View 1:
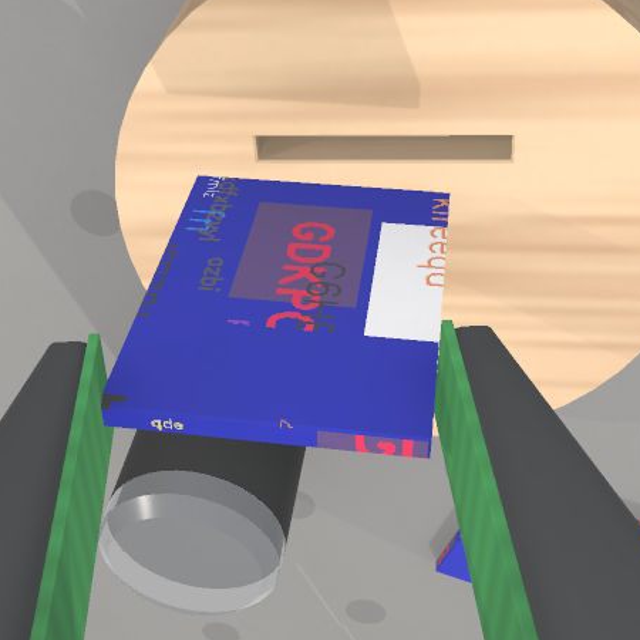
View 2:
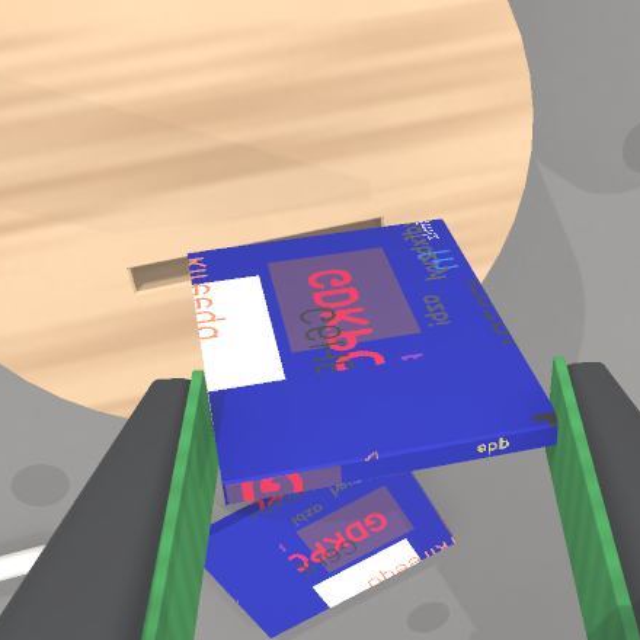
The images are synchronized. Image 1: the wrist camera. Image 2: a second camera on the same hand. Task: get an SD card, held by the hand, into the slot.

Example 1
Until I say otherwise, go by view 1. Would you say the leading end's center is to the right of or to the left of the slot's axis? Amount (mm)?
left, 4.6 mm
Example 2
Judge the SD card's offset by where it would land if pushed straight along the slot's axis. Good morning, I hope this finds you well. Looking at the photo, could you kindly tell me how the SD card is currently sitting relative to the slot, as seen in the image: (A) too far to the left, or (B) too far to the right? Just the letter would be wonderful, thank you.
A
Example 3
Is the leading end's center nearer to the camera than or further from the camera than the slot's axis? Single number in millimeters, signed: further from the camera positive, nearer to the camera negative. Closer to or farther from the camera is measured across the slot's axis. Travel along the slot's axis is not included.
3.5
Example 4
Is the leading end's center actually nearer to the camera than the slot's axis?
no
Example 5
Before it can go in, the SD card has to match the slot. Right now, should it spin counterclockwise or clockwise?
counterclockwise
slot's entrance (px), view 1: (381, 149)
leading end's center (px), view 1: (322, 192)
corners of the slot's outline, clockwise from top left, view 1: (254, 137), (512, 136), (511, 161), (257, 160)
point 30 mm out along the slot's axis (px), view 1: (344, 355)
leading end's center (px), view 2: (318, 244)
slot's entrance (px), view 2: (260, 255)
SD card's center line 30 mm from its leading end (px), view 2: (391, 446)
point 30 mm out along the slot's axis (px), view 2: (312, 451)
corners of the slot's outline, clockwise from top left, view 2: (129, 269), (381, 218), (384, 242), (136, 293)
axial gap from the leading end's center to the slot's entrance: 4.1 mm
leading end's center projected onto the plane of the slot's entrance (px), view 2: (310, 224)
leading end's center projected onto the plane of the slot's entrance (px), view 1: (327, 169)
